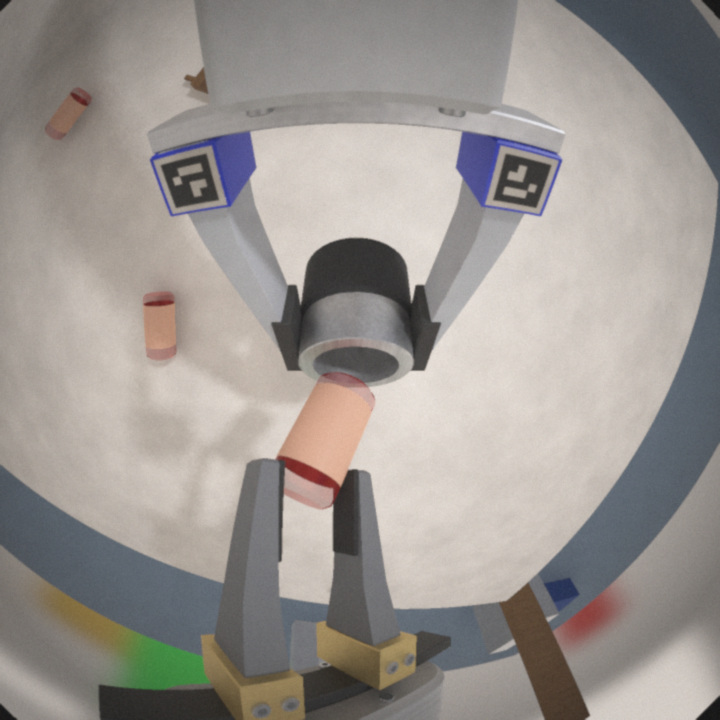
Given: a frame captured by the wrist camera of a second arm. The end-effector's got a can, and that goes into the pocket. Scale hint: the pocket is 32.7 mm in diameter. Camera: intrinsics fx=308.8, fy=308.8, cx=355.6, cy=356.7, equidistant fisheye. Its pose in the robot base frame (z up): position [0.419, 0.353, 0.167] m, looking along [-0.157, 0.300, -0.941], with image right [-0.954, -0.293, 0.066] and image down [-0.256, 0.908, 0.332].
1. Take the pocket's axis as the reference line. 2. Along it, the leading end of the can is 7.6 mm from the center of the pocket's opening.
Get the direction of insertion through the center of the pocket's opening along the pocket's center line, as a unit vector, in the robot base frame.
[0.15, -0.68, -0.72]
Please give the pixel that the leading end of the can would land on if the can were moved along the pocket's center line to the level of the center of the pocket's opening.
(348, 370)
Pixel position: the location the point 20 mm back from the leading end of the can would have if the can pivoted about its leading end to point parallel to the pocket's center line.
(347, 441)
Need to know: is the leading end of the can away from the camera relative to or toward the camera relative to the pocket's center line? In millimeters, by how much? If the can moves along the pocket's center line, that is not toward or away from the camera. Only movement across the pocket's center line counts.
2.6 mm away
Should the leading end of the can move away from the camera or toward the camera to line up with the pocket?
toward
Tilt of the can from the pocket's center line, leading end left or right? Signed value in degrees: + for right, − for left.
21
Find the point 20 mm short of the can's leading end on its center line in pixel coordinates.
(326, 433)
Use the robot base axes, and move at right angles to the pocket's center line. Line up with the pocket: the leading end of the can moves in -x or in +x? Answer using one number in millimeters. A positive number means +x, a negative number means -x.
-2.0
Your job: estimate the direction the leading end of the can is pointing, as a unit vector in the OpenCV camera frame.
[0.36, -0.73, 0.58]
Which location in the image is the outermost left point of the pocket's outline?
(312, 366)
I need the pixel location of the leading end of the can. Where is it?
(348, 388)
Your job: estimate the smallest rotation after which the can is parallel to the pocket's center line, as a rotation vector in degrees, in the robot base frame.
[-5, -17, 15]
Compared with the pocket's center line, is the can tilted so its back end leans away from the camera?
no
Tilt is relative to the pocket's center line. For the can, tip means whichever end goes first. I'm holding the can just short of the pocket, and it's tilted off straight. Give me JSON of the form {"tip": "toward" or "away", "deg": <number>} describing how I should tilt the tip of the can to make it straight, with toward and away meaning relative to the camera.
{"tip": "toward", "deg": 11}
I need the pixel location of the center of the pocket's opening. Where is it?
(355, 367)
